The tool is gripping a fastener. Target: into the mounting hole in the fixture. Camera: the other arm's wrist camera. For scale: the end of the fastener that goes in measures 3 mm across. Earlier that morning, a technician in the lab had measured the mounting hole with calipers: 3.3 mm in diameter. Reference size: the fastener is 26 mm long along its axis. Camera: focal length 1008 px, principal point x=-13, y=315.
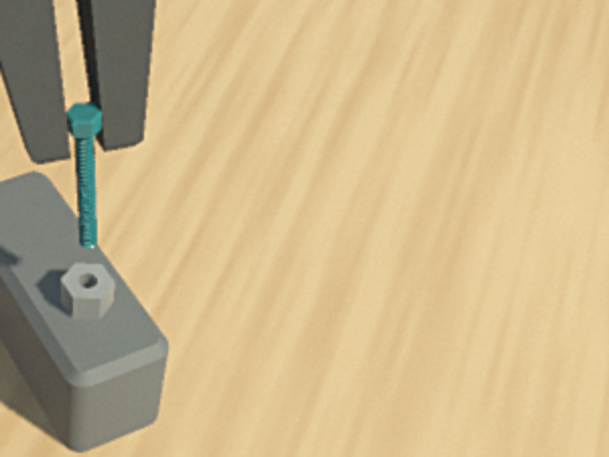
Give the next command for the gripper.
Tilt the fastener's tail end 4 degrees right, pivoting on its tip. Move the fastener 1 mm away from the camera. Then guide it straight in.
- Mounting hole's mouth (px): x=87, y=280
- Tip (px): x=88, y=242
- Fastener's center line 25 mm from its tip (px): x=83, y=117
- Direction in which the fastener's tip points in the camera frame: [0.11, 0.64, 0.76]
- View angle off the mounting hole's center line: 42 degrees
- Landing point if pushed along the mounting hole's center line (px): x=86, y=283
